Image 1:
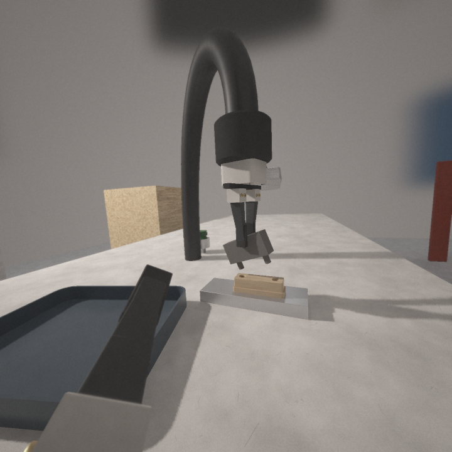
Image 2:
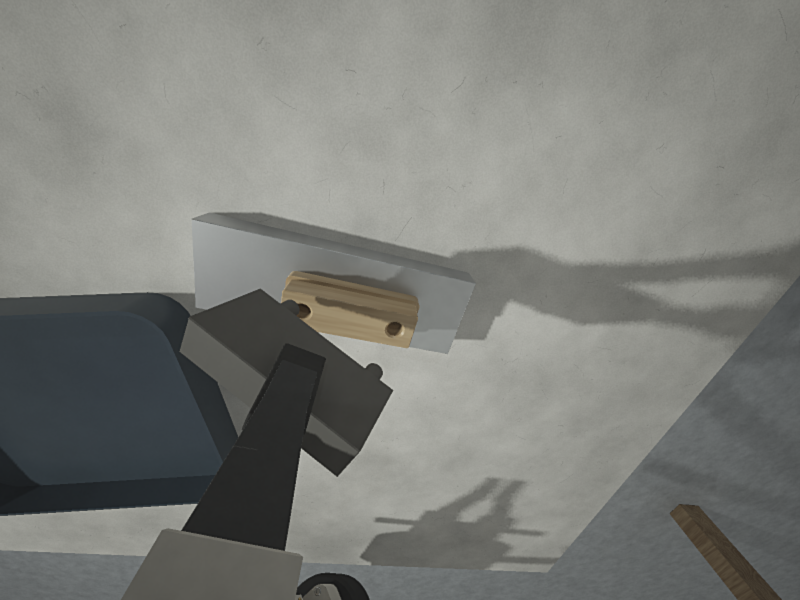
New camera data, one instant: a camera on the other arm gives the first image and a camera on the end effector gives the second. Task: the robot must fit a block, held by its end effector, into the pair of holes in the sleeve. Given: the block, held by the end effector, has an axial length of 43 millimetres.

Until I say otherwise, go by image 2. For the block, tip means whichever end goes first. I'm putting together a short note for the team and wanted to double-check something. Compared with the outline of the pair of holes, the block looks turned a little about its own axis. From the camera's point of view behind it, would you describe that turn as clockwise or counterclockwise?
Clockwise
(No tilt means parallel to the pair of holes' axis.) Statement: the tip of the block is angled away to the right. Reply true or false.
true
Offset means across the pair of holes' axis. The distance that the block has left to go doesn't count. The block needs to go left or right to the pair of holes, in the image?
Right
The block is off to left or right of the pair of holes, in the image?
Left
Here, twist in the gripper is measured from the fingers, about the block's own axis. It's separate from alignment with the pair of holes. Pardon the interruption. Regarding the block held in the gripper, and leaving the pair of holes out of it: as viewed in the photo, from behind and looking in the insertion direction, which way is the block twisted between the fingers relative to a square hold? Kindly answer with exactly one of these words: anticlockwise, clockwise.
clockwise
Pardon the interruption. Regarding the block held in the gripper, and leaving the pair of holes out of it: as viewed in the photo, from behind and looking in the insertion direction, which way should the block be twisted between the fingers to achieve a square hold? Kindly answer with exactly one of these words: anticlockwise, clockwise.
anticlockwise
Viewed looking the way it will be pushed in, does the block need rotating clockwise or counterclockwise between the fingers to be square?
counterclockwise
